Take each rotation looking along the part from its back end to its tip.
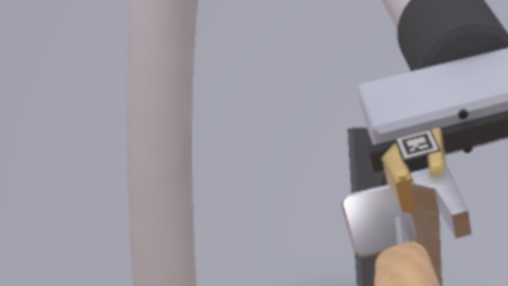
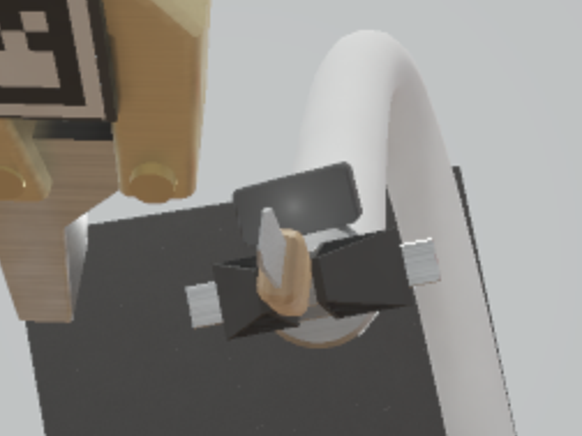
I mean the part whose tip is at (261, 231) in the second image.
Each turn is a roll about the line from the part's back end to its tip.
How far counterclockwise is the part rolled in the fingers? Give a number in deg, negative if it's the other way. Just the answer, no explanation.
18
